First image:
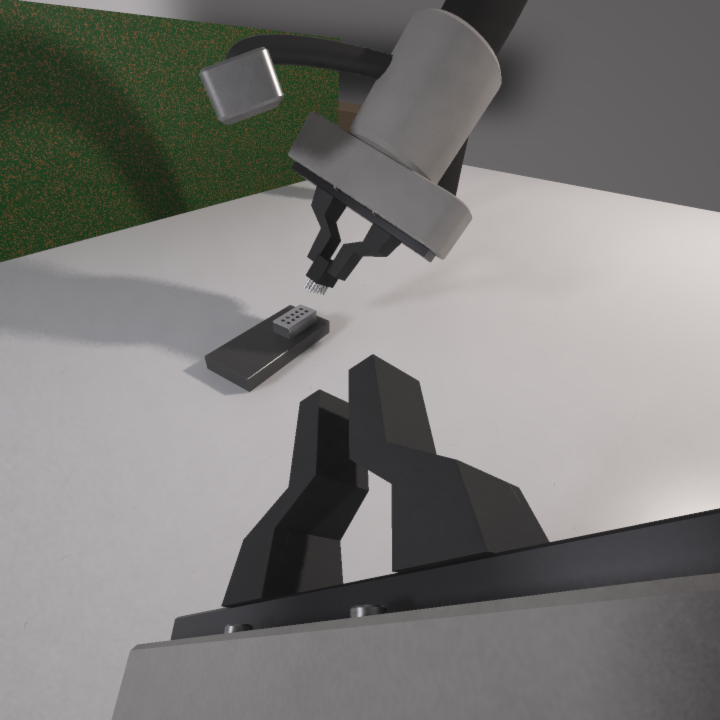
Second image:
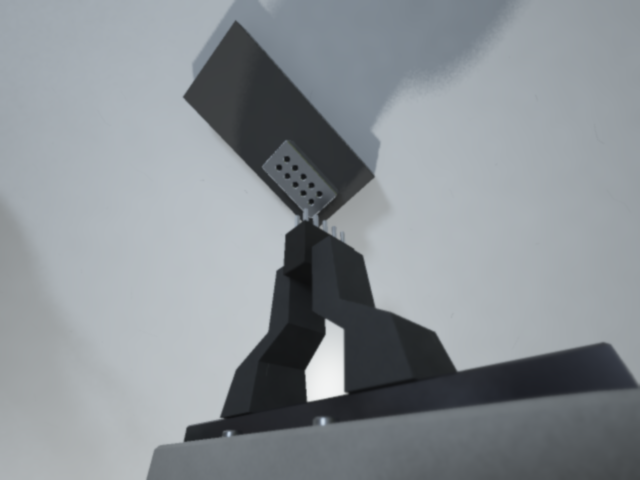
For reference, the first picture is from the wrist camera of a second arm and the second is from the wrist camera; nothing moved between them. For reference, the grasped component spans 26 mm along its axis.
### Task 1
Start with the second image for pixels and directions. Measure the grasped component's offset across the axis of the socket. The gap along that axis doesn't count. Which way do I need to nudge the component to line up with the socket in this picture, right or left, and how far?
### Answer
Left, 12 mm

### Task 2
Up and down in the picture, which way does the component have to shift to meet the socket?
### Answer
Up

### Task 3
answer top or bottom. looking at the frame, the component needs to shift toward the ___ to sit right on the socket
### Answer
top

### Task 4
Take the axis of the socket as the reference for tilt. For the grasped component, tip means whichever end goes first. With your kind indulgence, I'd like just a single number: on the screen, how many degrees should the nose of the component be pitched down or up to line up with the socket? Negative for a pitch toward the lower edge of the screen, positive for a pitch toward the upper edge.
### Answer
-33.3°

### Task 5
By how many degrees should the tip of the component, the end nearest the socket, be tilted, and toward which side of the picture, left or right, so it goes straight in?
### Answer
9.3° to the right

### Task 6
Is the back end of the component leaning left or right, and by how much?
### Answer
Right, 9.3°

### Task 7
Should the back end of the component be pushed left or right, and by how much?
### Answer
Left, 9.3°
